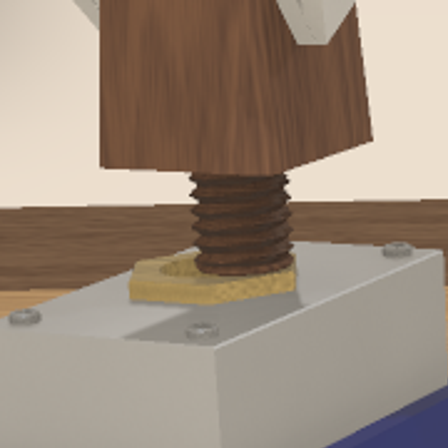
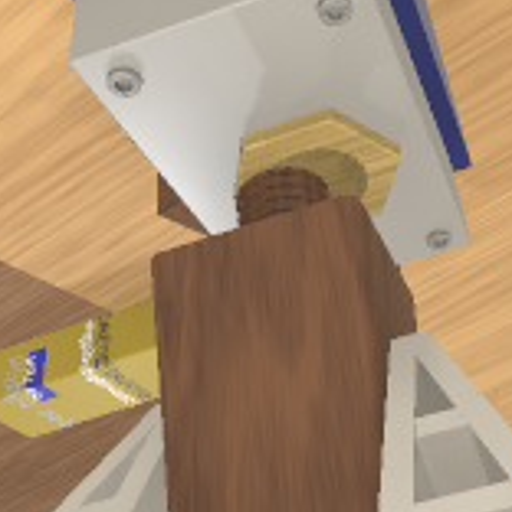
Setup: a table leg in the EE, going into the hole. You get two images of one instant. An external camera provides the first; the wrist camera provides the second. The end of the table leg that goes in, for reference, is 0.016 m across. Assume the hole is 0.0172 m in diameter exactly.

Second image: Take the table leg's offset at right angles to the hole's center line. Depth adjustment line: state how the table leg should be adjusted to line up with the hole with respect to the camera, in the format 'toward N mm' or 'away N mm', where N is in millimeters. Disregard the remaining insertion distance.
toward 1.7 mm
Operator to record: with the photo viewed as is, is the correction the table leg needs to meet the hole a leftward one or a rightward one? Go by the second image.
Rightward
